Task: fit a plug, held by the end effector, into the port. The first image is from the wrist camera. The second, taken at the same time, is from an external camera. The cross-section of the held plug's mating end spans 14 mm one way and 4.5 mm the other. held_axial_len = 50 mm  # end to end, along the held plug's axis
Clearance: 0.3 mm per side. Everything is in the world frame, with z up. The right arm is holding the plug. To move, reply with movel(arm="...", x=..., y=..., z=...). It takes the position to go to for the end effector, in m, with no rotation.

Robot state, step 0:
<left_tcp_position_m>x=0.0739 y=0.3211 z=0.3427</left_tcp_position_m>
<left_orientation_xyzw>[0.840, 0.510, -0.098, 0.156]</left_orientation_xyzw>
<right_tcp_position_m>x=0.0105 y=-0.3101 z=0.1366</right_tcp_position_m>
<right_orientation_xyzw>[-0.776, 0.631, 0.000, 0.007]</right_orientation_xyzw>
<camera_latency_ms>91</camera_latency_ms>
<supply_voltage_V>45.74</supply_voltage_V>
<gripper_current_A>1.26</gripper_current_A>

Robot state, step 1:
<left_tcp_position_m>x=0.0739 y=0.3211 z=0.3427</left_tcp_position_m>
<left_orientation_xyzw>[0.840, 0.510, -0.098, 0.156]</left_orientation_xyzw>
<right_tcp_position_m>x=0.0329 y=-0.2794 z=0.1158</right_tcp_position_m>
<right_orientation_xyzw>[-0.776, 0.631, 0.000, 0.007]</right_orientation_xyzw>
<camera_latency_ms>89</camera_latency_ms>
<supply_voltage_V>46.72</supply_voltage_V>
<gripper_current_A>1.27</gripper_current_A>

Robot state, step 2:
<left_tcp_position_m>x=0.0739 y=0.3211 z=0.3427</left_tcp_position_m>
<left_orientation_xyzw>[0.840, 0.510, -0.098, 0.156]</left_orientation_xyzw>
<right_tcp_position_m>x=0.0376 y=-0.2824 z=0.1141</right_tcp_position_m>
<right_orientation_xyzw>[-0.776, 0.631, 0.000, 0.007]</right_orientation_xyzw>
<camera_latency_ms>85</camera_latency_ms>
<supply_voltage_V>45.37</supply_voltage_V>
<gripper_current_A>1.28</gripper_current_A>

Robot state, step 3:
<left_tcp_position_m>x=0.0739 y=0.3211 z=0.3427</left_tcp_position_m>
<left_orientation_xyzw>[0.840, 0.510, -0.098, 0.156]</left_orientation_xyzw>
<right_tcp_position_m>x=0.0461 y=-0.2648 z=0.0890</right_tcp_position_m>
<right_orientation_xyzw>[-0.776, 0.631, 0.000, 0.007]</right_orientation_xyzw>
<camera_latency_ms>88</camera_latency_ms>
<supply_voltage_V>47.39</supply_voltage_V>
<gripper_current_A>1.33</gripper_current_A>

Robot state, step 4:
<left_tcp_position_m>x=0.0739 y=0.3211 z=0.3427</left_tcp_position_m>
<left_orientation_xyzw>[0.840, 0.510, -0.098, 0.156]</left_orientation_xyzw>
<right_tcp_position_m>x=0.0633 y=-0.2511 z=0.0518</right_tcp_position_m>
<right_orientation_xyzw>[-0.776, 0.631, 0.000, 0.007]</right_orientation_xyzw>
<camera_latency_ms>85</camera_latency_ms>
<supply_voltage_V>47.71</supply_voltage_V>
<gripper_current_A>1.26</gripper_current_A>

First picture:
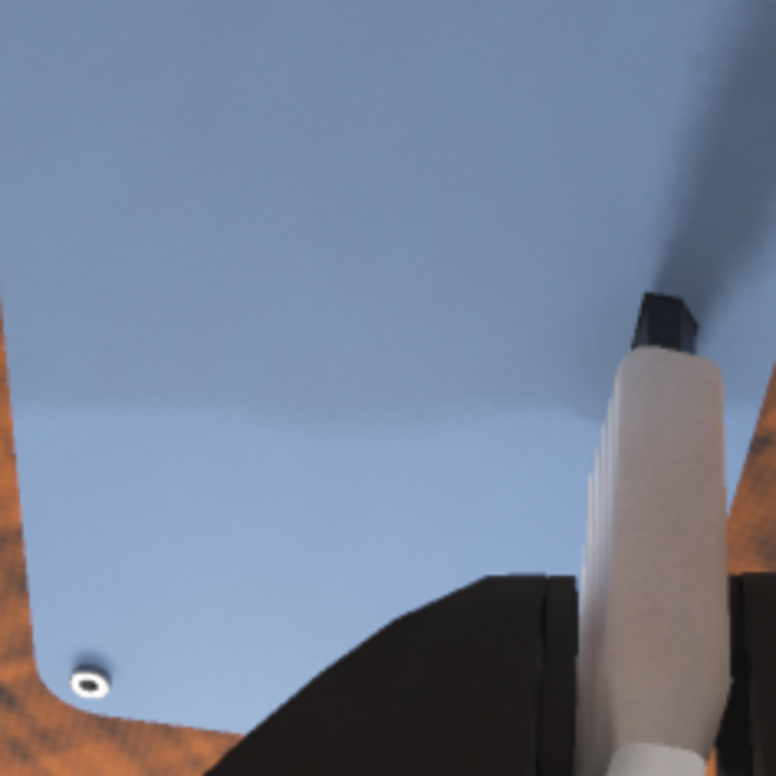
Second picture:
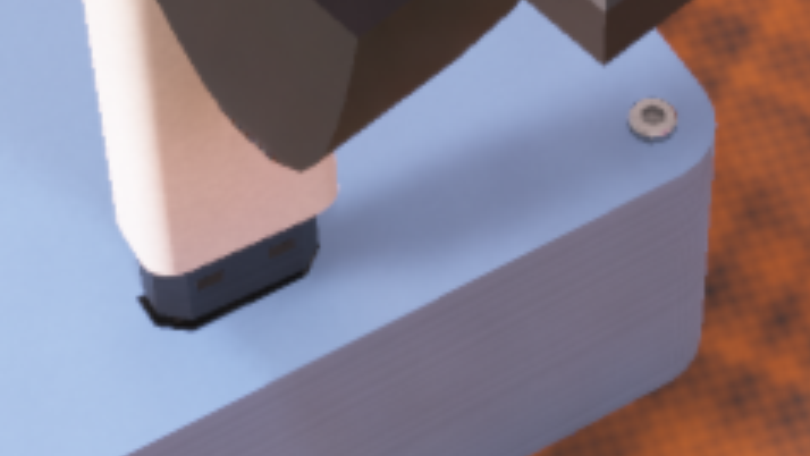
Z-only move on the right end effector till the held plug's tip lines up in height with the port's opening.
movel(arm="right", x=0.0633, y=-0.2511, z=0.0515)
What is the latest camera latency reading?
85 ms
